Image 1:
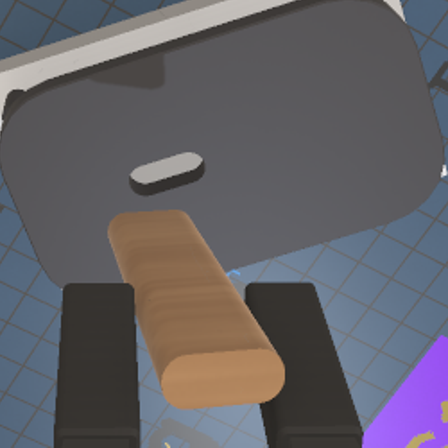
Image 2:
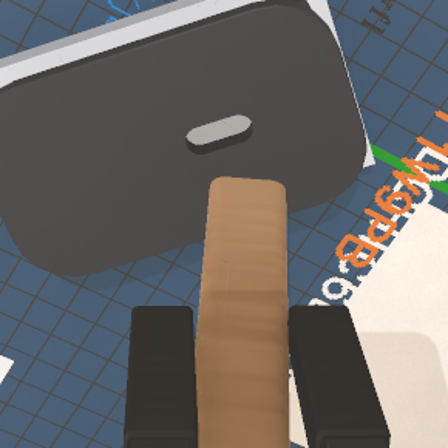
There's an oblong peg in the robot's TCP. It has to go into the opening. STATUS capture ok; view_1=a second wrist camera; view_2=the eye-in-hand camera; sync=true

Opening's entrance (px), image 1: [167, 174]
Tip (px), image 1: [150, 229]
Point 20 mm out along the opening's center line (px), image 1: [174, 239]
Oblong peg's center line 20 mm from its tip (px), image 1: [173, 275]
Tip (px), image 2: [247, 189]
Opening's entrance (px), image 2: [219, 135]
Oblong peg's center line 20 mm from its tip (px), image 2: [244, 280]
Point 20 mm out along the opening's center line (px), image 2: [226, 185]
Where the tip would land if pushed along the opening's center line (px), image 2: [238, 140]
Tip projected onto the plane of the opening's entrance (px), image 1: [145, 167]
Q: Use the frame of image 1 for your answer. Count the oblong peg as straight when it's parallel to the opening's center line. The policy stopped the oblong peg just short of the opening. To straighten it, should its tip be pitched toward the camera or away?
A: Its tip should be pitched toward the camera.
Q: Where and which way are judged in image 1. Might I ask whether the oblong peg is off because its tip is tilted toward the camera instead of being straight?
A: No
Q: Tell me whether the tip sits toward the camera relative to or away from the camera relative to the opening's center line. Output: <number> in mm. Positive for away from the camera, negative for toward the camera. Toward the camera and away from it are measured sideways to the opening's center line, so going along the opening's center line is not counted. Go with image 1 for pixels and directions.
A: -1.8
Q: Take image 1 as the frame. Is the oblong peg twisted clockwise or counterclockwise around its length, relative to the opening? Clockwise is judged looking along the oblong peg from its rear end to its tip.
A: Clockwise
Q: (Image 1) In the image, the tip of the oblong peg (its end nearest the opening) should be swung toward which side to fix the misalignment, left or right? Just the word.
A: right
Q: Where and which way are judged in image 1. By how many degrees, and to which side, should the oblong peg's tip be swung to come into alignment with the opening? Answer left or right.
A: 9 degrees, right
